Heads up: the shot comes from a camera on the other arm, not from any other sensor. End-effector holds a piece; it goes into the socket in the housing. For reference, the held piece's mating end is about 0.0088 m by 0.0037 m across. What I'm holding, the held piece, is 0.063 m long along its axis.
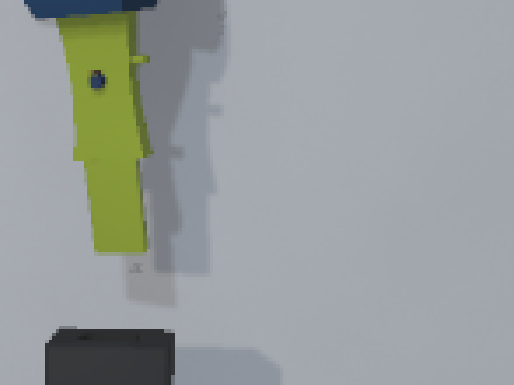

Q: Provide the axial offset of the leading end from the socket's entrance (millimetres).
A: 10 mm
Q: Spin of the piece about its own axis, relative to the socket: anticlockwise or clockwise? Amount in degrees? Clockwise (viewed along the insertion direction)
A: Unclear from this view: somewhere between 38° clockwise and 8° clockwise. I'd look again from closer, or from another side.
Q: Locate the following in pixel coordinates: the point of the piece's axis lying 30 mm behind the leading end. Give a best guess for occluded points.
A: [101, 53]
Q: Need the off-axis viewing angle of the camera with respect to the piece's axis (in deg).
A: 77°
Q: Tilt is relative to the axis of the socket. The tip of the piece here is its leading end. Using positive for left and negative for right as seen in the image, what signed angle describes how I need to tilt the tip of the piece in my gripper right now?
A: 6°
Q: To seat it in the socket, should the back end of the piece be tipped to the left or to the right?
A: right
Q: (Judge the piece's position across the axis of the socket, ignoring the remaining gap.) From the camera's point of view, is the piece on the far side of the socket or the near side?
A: The far side
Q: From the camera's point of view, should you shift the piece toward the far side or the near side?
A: The near side
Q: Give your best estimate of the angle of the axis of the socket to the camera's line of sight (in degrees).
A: 78°
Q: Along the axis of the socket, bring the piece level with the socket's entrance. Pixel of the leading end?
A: [124, 314]
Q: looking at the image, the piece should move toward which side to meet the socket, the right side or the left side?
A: the left side
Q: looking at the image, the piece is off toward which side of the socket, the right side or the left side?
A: the right side
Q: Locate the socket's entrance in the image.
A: [111, 336]
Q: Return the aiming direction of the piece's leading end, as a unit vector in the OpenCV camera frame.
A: [0.09, 0.94, 0.33]
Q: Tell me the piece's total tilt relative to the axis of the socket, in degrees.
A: 9°
